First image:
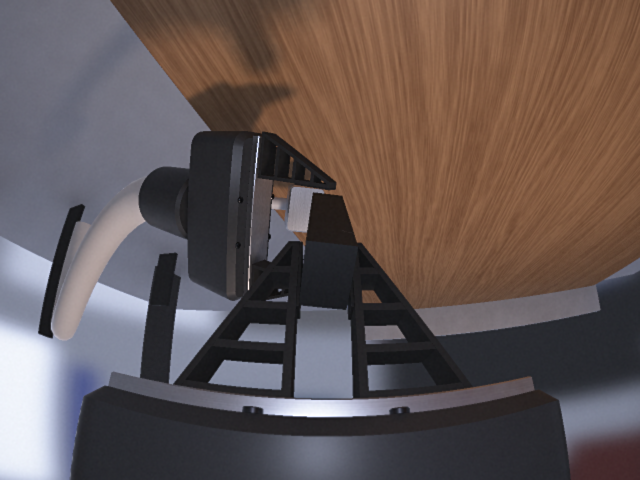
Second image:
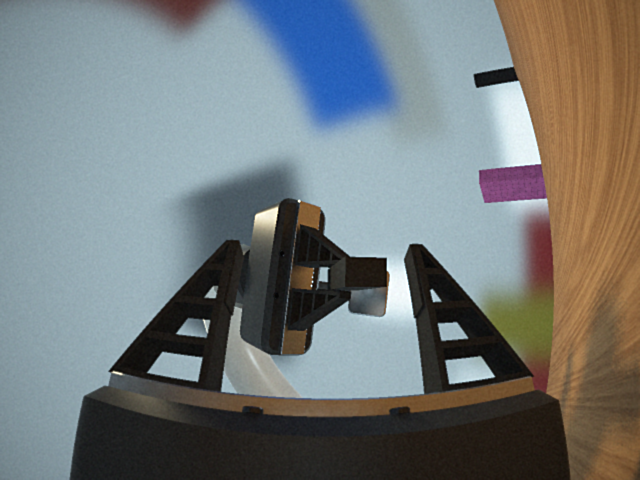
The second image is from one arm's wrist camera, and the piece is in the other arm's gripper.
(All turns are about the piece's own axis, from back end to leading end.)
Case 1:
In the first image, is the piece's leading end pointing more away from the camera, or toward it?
away

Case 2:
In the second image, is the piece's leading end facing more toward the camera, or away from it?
toward

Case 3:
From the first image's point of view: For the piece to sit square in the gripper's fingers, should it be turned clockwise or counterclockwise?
counterclockwise
